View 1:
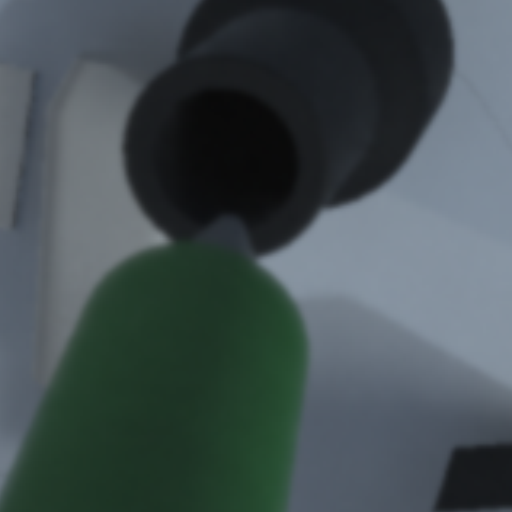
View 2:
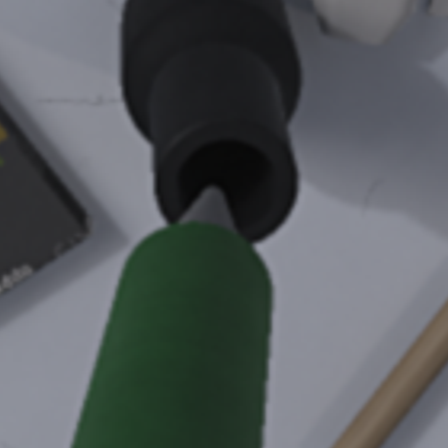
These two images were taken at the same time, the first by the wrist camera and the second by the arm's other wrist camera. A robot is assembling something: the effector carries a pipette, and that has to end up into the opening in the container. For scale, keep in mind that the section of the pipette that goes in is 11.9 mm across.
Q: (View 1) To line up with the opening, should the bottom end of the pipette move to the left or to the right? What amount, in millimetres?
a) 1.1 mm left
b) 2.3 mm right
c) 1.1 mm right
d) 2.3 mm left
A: d
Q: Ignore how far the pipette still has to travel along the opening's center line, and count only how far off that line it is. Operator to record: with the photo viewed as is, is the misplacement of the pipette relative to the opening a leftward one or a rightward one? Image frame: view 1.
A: Rightward
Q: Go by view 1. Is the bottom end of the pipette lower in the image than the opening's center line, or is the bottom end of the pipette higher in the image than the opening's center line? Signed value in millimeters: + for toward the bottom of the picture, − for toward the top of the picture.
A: 3.4
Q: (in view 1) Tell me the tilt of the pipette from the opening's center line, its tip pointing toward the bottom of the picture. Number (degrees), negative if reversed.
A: -4
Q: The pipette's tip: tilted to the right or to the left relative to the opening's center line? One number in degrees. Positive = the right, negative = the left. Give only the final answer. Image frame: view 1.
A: -7
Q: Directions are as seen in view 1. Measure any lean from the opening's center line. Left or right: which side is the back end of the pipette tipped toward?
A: Right
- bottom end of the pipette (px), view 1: [229, 229]
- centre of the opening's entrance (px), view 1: [225, 160]
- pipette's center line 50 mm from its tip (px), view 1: [155, 483]
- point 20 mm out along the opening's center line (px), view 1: [170, 214]
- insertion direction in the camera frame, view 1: [0.01, -0.35, 0.94]
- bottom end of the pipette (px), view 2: [213, 197]
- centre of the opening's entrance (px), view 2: [226, 186]
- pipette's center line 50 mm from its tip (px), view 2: [177, 396]
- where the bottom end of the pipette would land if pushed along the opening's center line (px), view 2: [208, 160]
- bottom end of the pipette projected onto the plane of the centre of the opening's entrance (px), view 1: [255, 199]
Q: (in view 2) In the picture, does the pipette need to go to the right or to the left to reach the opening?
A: It needs to go to the right.
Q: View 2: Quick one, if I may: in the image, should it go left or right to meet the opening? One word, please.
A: right
